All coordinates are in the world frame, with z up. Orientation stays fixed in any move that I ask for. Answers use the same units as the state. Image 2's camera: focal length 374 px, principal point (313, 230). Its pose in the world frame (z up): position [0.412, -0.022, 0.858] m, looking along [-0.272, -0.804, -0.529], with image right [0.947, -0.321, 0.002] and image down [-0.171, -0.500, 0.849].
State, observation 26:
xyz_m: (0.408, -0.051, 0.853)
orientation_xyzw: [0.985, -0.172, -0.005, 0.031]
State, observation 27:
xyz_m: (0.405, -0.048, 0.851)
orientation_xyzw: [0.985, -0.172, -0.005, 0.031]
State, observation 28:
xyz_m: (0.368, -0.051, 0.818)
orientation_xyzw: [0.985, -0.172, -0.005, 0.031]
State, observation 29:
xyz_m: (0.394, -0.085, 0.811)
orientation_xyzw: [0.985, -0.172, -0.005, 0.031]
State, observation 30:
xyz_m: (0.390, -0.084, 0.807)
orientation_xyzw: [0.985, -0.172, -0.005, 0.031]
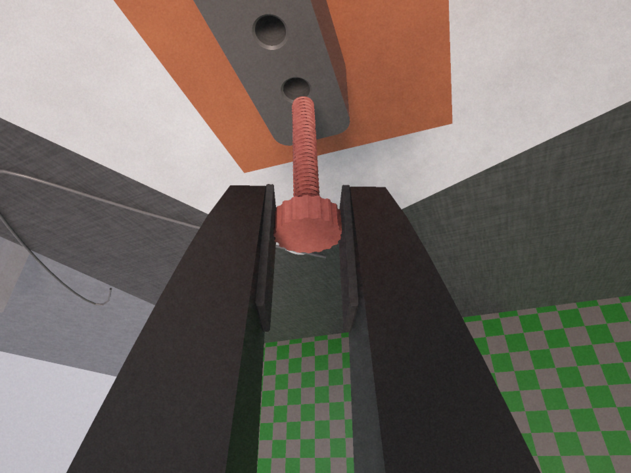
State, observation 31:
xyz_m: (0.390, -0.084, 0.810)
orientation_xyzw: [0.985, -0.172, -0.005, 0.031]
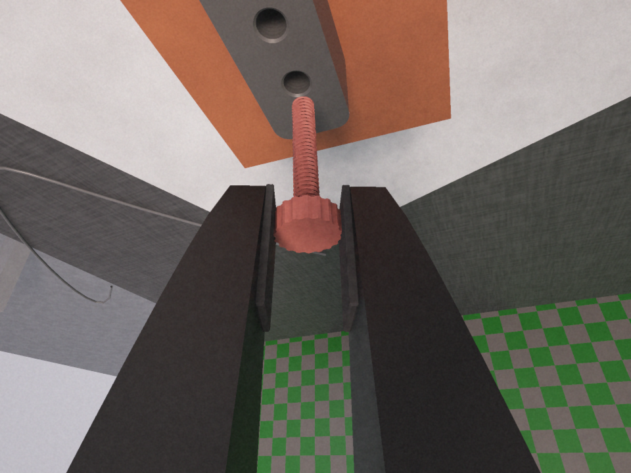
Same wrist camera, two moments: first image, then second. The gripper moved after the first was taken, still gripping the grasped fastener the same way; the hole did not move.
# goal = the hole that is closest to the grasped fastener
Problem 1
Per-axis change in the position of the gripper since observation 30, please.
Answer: (0.000, 0.000, 0.003)
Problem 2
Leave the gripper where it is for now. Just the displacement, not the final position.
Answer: (0.000, 0.000, 0.000)
